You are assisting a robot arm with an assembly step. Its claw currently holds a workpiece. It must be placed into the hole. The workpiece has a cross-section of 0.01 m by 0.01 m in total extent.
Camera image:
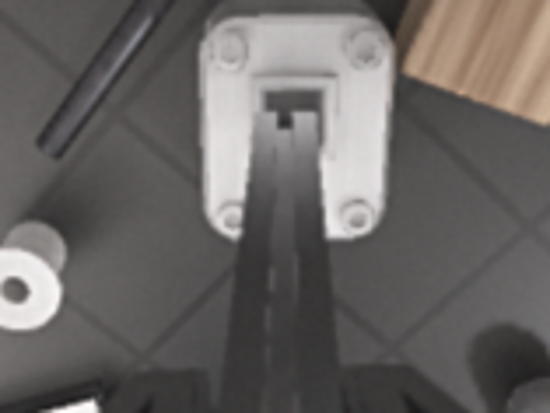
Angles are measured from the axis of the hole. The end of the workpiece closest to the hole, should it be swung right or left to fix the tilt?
It should be swung left.

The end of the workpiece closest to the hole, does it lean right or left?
It leans right.

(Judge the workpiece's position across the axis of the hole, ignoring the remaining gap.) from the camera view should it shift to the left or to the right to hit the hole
to the right

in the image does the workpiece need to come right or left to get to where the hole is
right

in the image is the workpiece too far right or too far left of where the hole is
too far left
